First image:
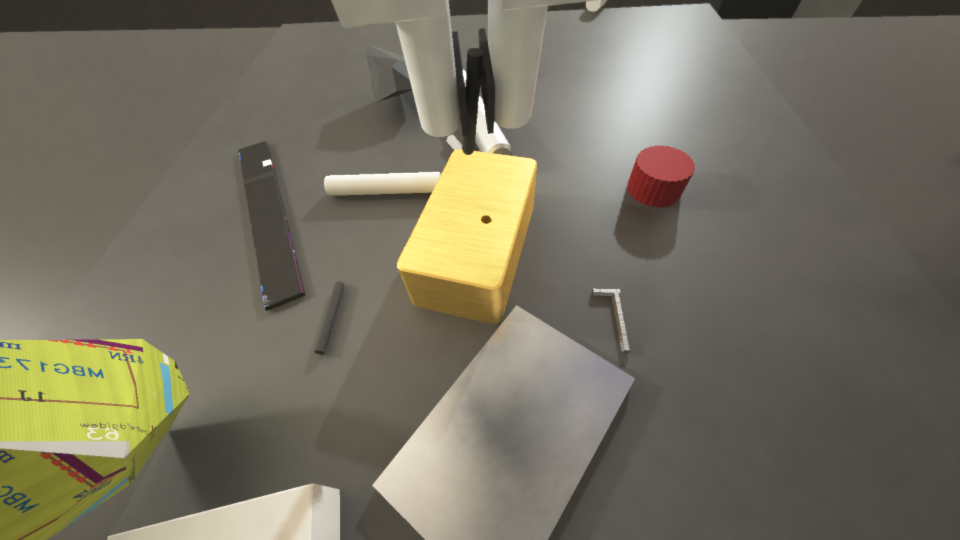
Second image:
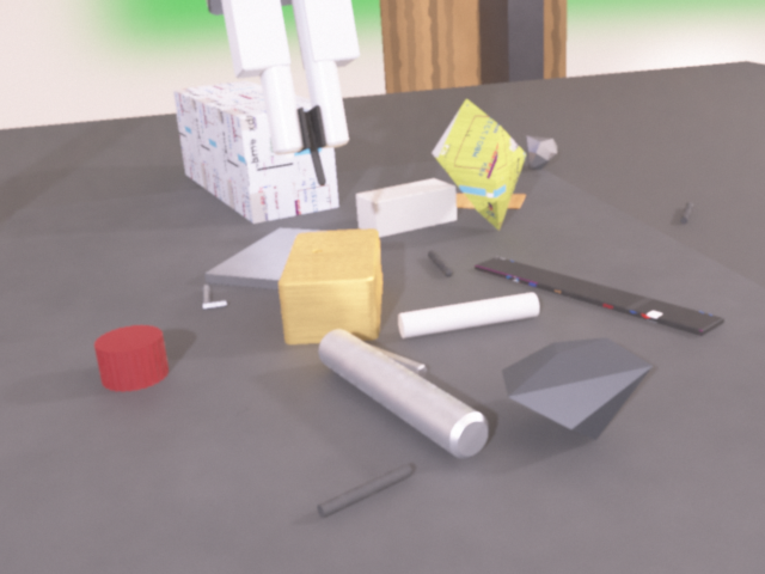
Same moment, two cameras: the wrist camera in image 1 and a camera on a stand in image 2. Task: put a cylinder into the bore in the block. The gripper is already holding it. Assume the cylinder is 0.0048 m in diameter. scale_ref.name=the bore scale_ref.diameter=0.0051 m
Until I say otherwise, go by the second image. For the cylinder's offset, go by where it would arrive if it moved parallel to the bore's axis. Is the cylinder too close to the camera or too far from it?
Too close
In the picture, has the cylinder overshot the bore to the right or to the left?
It has overshot to the right.
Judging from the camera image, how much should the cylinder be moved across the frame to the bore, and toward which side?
6 mm toward the left
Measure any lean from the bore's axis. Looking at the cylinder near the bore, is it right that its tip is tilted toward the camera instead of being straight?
Yes
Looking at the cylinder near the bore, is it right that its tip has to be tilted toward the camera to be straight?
No
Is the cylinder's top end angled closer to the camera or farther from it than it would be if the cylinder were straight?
It's angled farther from the camera.
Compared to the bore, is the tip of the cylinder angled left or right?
Right.
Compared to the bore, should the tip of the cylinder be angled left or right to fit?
Left.
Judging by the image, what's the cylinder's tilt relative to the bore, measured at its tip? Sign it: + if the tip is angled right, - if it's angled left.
9°
